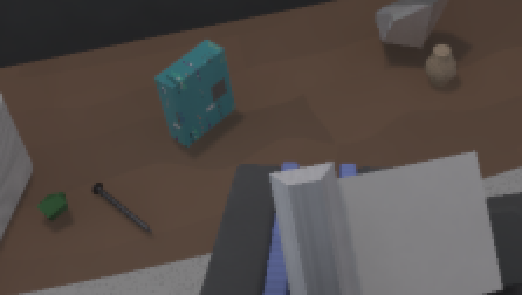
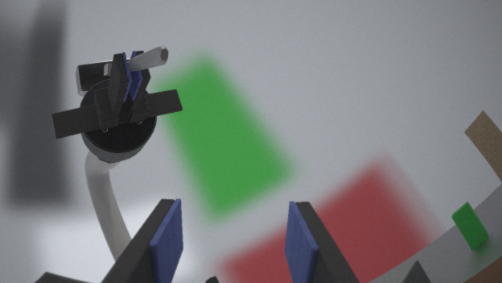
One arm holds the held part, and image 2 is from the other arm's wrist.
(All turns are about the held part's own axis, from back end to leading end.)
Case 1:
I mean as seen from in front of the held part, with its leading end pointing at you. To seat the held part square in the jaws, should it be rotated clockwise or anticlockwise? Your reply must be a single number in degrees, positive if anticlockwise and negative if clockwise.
+12
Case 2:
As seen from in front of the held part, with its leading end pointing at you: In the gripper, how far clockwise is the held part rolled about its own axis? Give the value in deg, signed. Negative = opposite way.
+12
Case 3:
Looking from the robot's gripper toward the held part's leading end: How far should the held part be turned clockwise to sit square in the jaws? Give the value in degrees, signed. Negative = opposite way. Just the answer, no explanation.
+12
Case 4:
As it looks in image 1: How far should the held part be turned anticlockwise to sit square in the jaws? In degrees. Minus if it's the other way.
-12
